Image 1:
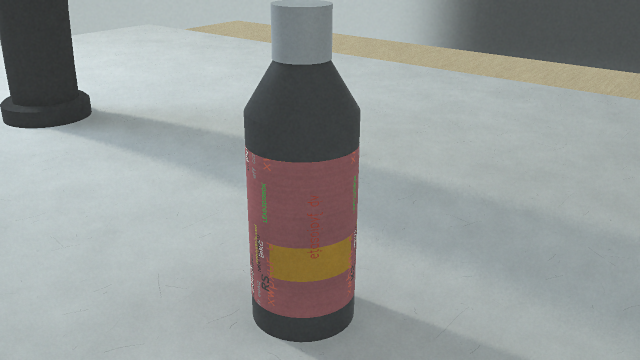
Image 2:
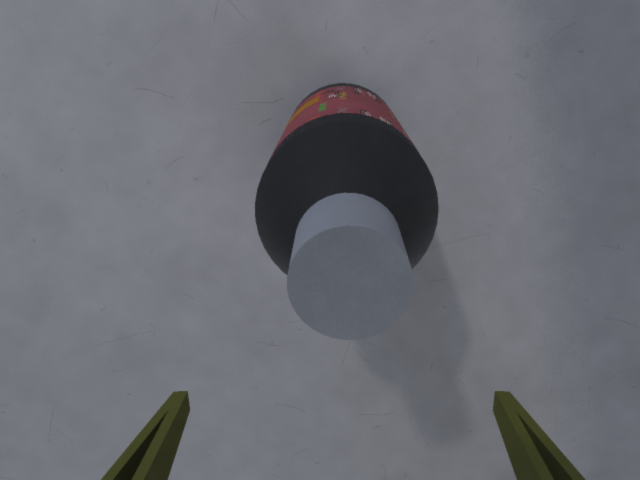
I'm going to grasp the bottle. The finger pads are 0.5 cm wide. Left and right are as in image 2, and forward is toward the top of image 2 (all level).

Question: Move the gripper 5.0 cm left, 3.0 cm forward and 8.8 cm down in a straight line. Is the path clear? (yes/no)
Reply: no
